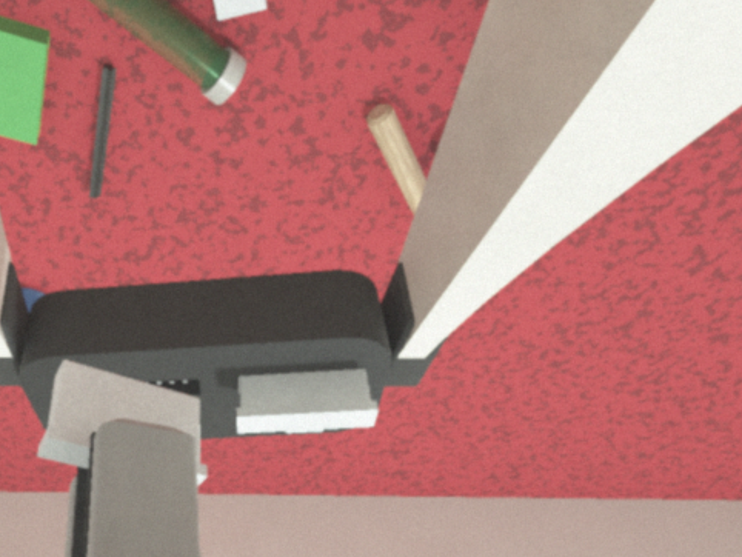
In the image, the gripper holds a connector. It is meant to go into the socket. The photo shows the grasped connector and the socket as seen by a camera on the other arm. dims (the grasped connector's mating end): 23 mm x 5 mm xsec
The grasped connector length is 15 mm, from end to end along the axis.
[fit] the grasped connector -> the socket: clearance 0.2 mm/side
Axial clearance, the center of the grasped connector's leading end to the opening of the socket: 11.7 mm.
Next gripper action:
Tilt the connector's back end 3° farther from the camera, pivoting on its leading end. Turn it 31° counterclockwise, as seen from its back end. Move the connector 0.0019 m right and 0.0178 m farther from the camera. Then guide it straight in.
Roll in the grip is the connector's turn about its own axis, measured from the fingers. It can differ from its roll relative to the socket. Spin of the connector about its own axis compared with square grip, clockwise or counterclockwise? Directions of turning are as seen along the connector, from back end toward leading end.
clockwise
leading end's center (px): (128, 387)
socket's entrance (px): (139, 390)
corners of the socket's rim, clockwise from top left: (76, 386), (199, 378), (201, 395), (83, 401)
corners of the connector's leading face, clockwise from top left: (63, 358), (200, 397), (187, 413), (54, 377)
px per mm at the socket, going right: 5.2
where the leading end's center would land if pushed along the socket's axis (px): (131, 330)
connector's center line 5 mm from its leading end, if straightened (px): (127, 413)
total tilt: 3°
